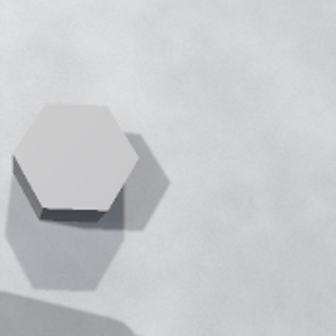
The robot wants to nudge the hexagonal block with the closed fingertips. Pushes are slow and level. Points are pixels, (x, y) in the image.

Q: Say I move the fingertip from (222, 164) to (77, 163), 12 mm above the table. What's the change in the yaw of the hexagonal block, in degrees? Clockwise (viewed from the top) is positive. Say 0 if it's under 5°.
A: 0
